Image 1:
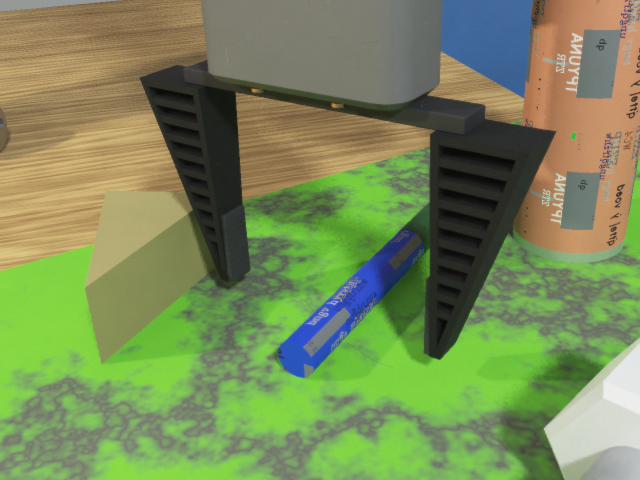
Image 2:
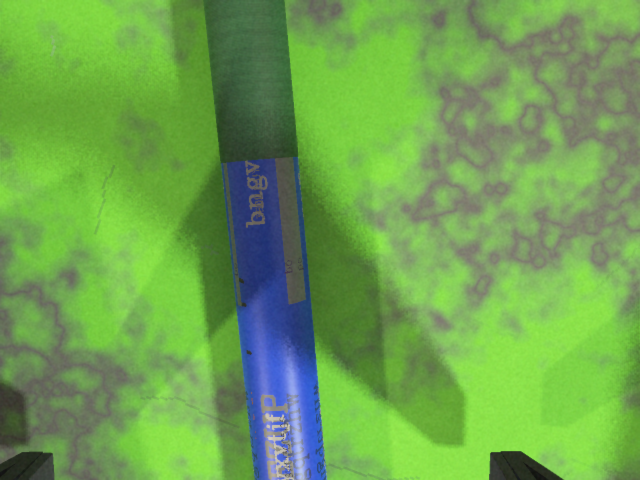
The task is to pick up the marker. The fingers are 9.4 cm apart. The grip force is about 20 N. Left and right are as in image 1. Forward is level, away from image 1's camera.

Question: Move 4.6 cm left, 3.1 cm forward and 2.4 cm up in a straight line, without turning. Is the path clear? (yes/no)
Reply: no
